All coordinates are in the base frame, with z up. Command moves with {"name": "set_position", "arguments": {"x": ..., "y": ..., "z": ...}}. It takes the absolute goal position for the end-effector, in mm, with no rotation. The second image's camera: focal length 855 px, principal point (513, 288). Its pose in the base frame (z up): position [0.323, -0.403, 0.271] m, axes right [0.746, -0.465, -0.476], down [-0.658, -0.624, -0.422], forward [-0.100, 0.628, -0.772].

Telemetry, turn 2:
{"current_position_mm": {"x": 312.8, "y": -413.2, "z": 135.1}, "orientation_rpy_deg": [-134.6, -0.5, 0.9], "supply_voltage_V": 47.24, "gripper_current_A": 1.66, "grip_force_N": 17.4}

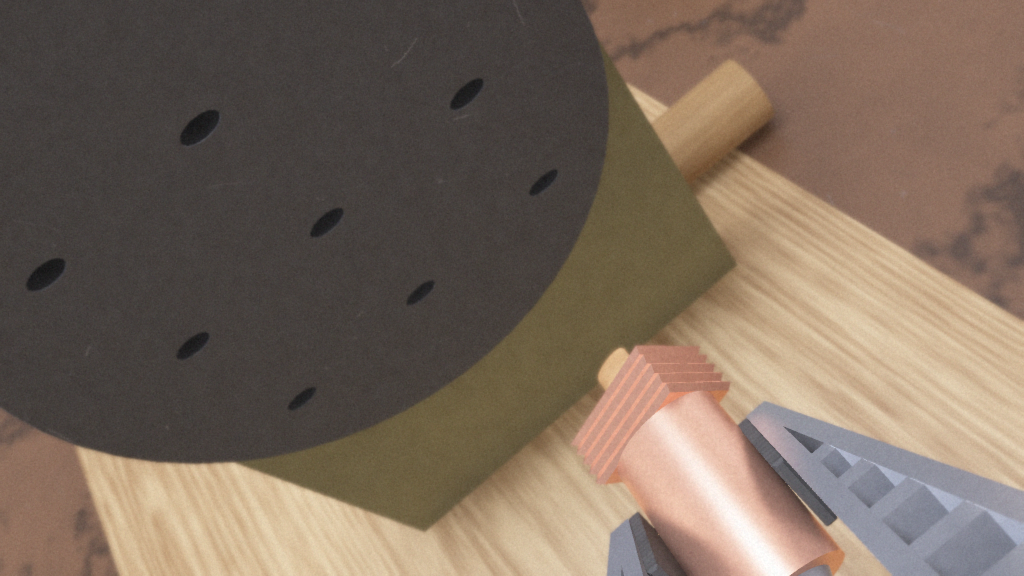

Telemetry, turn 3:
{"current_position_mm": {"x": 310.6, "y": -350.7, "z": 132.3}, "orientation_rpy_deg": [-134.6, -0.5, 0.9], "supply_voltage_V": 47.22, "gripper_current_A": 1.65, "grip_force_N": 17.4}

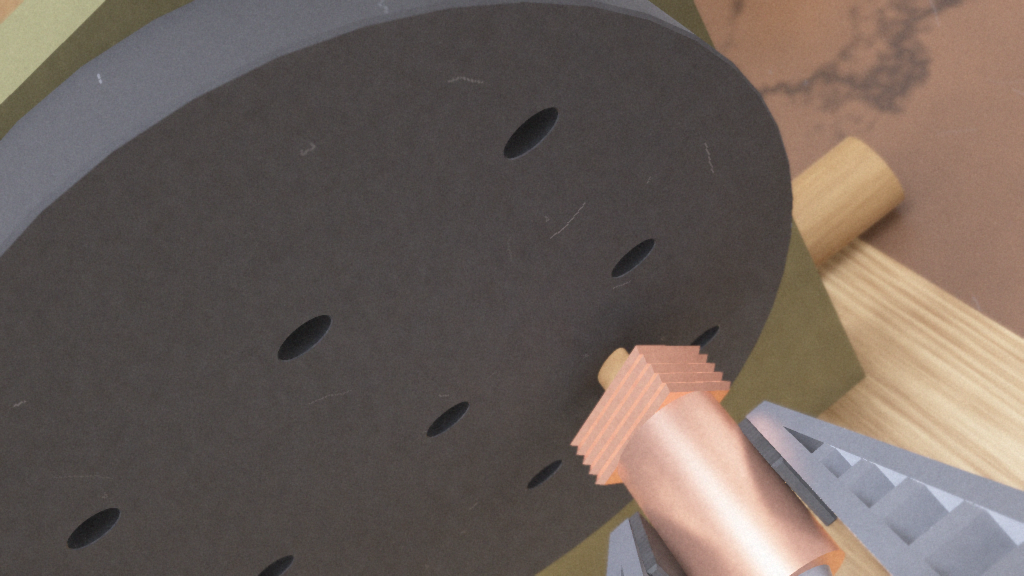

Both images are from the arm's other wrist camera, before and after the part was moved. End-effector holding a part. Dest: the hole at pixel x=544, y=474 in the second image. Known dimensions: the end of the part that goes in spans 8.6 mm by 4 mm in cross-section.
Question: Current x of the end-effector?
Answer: 310.6
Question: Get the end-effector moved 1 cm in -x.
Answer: {"name": "set_position", "arguments": {"x": 300.6, "y": -350.7, "z": 132.3}}
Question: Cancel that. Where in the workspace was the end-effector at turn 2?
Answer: {"x": 312.8, "y": -413.2, "z": 135.1}
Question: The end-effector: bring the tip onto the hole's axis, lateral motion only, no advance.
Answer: {"name": "set_position", "arguments": {"x": 284.9, "y": -350.7, "z": 116.1}}
